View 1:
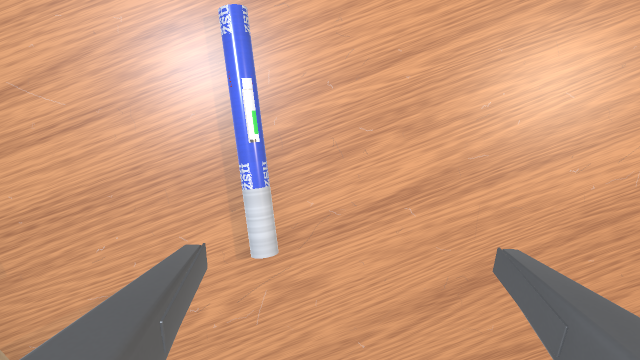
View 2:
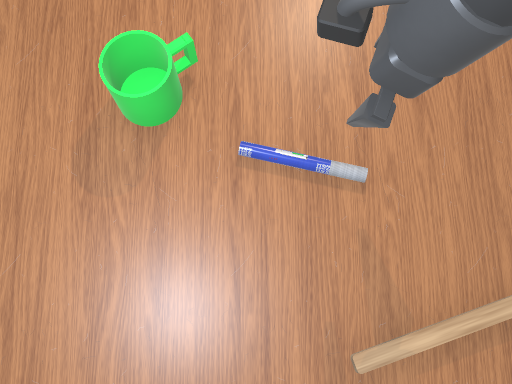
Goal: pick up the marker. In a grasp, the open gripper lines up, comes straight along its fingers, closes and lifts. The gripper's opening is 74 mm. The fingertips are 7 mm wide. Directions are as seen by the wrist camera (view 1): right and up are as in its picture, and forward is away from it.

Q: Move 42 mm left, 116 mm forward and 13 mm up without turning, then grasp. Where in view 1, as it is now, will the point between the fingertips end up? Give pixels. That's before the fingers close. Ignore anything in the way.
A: (259, 192)

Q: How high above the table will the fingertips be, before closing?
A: 17 mm

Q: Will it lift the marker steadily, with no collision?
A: No.

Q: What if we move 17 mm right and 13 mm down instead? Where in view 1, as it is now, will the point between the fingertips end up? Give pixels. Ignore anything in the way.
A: (419, 306)

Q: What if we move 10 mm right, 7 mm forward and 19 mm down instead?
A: (385, 321)
